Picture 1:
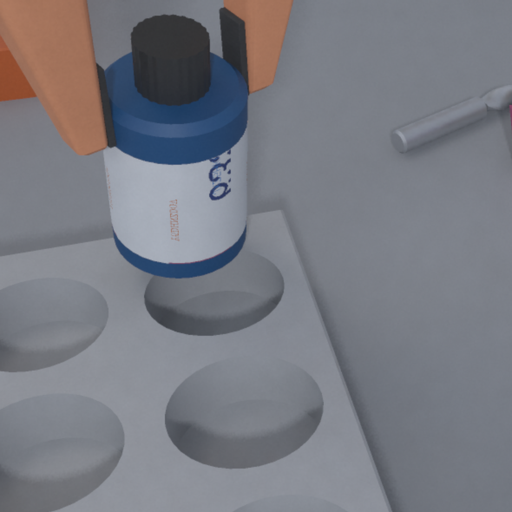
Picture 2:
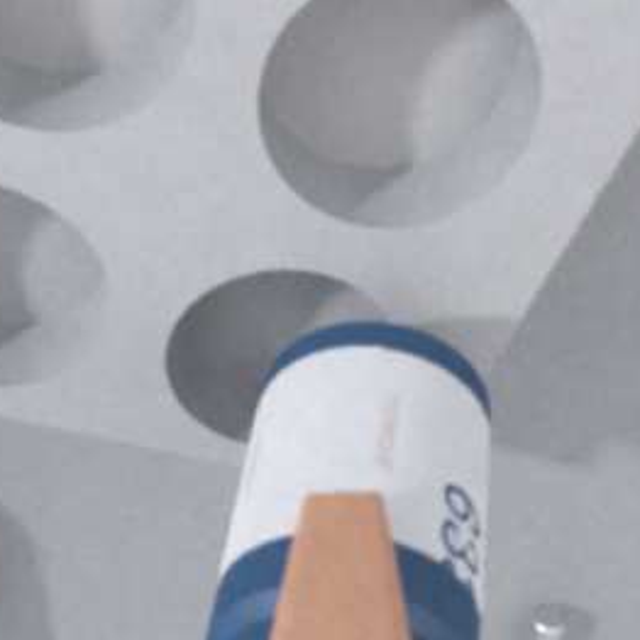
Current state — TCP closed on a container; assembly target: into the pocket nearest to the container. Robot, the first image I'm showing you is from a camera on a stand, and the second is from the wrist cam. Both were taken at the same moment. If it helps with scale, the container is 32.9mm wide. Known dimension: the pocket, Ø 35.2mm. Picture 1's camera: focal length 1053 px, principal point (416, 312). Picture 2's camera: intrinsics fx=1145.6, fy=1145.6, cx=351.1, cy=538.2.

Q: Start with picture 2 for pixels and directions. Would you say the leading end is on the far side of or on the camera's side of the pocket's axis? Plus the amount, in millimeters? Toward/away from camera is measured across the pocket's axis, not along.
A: 0.1 mm to the camera's side

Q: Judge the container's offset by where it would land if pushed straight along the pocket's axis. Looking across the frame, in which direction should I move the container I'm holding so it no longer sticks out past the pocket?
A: To the left.

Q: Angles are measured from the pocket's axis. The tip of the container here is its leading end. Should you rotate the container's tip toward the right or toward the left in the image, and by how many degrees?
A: Toward the left, 11°

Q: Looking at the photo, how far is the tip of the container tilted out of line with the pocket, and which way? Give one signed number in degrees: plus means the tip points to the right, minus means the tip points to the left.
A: 11°

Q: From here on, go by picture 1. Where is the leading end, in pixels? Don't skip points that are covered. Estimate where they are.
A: (180, 236)

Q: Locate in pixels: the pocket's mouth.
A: (214, 289)

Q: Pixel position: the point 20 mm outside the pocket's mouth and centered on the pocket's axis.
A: (204, 225)

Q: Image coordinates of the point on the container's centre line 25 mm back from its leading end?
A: (177, 161)

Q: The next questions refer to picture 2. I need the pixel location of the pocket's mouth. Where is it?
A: (283, 365)

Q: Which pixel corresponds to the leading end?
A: (377, 400)

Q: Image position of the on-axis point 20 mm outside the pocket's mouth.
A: (289, 462)

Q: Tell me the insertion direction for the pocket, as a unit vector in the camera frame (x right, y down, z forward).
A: [-0.08, -0.77, 0.64]

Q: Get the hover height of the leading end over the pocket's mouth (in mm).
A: 9.6

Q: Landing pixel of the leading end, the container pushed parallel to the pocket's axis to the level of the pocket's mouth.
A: (371, 356)

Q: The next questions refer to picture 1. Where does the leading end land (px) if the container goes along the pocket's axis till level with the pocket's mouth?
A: (186, 266)

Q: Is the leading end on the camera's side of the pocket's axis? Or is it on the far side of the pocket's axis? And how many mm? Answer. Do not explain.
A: 11.7 mm to the far side

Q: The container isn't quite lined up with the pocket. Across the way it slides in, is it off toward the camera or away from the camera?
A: away
